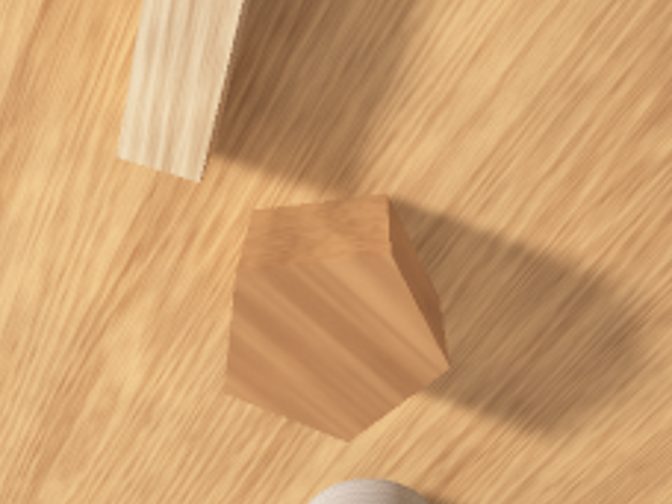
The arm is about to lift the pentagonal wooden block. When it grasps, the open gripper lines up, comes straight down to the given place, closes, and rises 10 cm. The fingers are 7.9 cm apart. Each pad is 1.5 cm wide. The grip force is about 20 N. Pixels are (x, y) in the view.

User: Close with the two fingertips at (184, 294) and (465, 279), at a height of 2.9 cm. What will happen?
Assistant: It's held firmly, and lifts cleanly.
